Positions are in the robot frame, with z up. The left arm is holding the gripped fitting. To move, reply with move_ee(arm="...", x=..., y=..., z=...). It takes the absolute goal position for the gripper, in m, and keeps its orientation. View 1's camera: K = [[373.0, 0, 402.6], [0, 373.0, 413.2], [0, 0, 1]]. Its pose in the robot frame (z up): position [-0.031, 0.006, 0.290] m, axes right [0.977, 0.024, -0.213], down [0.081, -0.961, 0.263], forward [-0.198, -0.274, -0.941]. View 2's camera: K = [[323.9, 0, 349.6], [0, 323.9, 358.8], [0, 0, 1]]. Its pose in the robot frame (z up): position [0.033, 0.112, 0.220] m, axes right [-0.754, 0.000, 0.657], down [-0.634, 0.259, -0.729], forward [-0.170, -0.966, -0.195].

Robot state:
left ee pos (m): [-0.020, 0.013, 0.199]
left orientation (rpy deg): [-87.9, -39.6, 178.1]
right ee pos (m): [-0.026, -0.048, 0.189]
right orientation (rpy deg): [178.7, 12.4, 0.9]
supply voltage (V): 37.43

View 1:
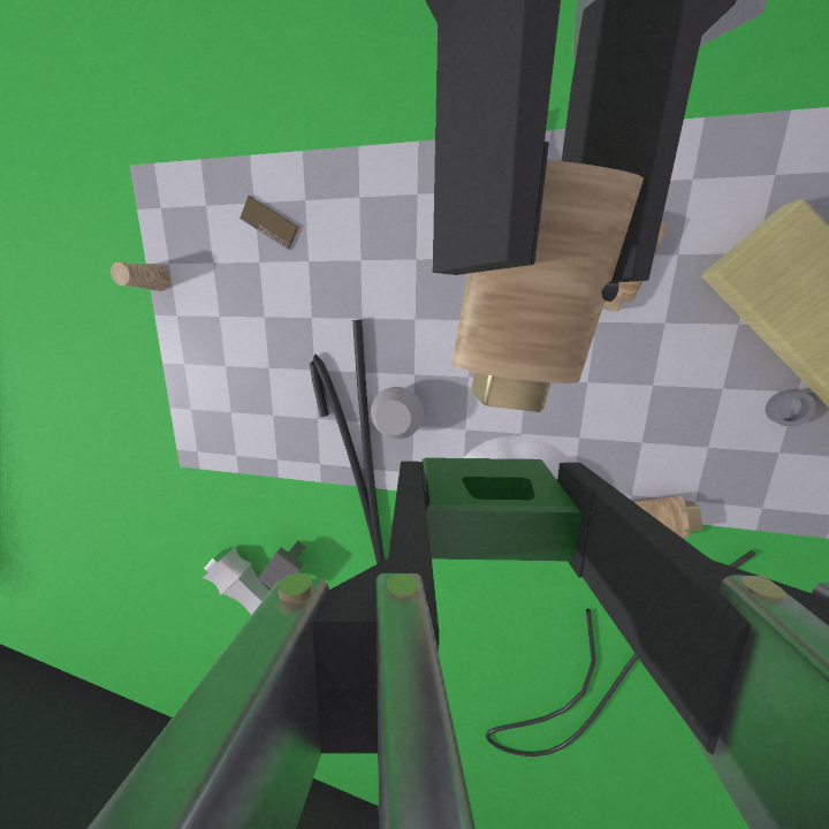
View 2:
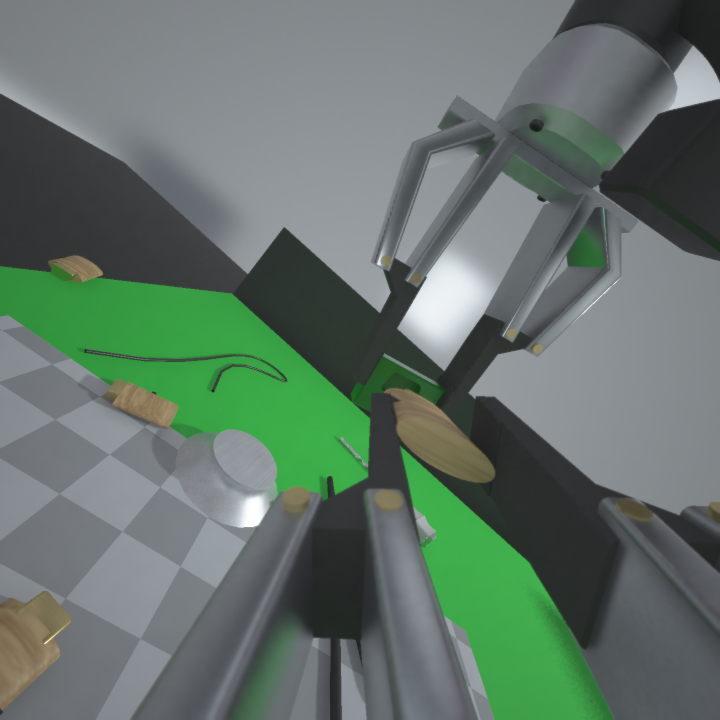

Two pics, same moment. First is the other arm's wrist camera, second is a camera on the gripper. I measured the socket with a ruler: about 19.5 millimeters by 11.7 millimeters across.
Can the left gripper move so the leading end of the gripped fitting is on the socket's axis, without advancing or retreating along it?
move_ee(arm="left", x=-0.020, y=0.013, z=0.199)
